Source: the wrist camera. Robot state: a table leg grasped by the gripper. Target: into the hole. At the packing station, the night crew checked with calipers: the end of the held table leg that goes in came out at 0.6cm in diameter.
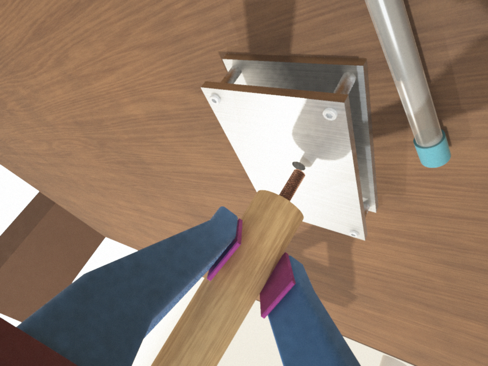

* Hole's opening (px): (298, 166)
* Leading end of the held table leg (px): (299, 172)
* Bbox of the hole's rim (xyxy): [291, 161, 305, 170]
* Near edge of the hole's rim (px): (300, 162)
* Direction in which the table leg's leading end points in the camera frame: [0.52, -0.79, 0.32]
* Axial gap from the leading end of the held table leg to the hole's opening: 3 mm
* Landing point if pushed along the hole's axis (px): (302, 166)
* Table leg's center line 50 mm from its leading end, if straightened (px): (247, 271)

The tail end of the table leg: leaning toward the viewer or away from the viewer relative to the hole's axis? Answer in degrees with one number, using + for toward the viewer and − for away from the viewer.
-4.2

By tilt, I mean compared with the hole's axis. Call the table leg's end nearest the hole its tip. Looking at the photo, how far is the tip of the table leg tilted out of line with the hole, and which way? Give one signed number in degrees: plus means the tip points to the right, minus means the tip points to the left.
2.9°

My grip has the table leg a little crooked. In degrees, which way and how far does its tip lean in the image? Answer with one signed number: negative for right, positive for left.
-2.9°

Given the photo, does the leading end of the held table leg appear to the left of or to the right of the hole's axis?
Right

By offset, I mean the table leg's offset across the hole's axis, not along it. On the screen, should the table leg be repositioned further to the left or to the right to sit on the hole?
It should be repositioned further to the left.

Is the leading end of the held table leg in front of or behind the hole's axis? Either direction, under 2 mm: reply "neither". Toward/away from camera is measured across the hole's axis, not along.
neither
